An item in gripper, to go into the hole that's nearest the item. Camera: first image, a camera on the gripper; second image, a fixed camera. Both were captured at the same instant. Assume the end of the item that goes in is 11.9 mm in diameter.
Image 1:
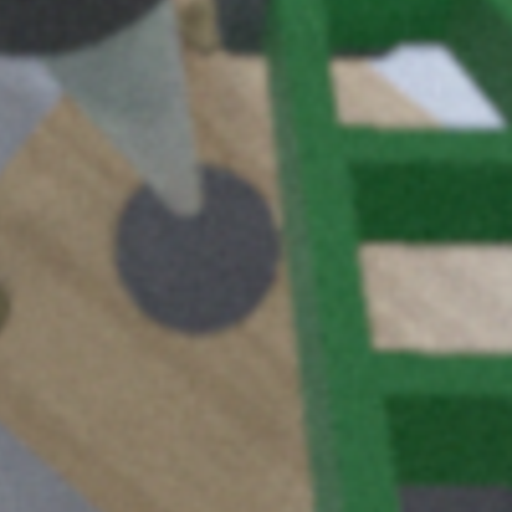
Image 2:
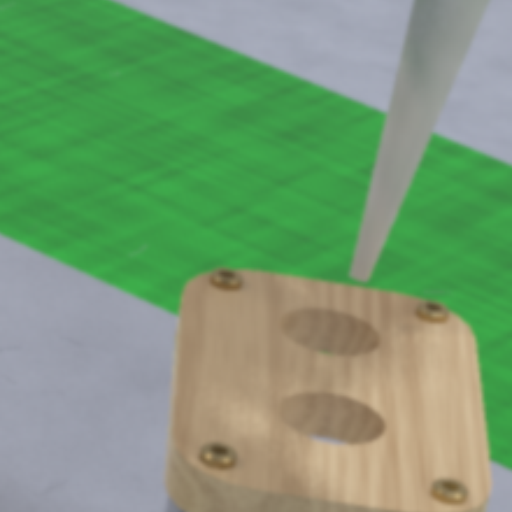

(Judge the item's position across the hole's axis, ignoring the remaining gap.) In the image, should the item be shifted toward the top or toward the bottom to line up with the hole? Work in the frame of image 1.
Toward the bottom

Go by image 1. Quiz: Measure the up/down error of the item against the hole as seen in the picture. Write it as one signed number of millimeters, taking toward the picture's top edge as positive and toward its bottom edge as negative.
+3.1 mm

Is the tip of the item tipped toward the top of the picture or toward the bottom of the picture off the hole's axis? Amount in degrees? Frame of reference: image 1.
down, 14 degrees

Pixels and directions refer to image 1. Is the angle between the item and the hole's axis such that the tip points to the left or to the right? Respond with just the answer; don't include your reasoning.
right

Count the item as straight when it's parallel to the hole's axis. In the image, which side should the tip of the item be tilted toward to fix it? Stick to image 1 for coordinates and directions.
Left
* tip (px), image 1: (185, 199)
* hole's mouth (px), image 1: (192, 246)
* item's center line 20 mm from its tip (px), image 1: (142, 107)
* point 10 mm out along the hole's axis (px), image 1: (183, 242)
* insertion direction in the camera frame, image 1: [0.15, 0.25, 0.96]
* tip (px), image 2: (358, 278)
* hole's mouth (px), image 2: (330, 331)
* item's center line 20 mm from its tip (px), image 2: (407, 131)
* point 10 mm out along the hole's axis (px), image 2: (344, 261)
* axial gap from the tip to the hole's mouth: 7.1 mm
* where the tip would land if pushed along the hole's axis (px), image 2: (348, 327)
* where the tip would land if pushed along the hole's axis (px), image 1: (192, 204)
